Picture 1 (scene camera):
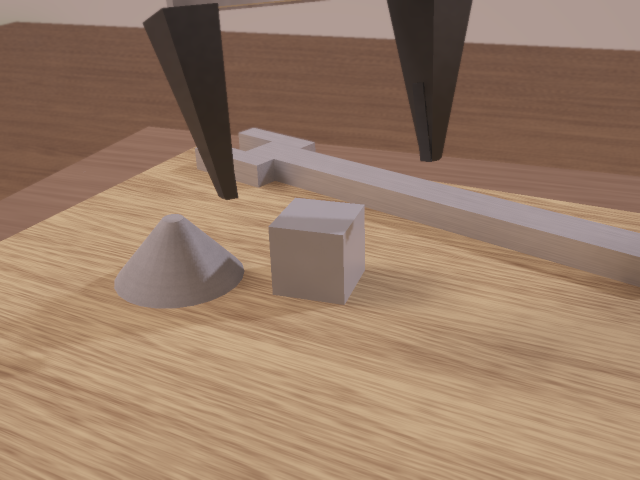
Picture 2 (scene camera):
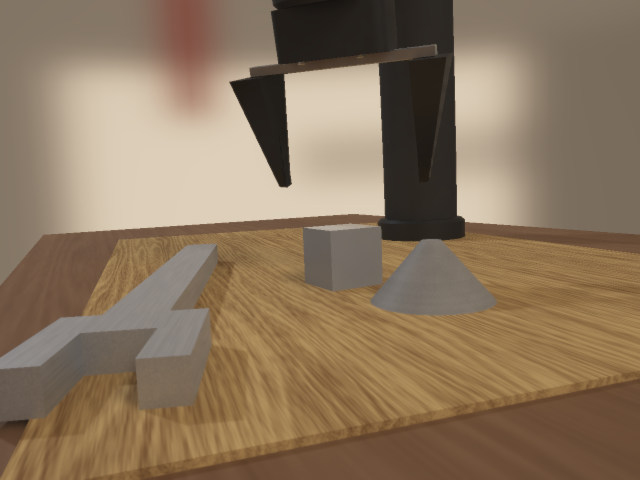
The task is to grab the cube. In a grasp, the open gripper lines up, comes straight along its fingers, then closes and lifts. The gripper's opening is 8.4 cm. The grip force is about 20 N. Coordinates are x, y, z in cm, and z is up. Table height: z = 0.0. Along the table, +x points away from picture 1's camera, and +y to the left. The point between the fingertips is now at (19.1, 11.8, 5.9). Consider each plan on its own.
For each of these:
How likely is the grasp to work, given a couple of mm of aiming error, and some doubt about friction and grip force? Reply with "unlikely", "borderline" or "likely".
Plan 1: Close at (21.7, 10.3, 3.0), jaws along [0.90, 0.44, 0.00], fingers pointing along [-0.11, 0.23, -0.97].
unlikely
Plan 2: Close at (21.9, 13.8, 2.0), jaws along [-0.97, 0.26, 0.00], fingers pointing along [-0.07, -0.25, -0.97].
likely
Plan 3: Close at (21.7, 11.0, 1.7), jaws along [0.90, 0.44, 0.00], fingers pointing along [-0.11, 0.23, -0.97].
unlikely
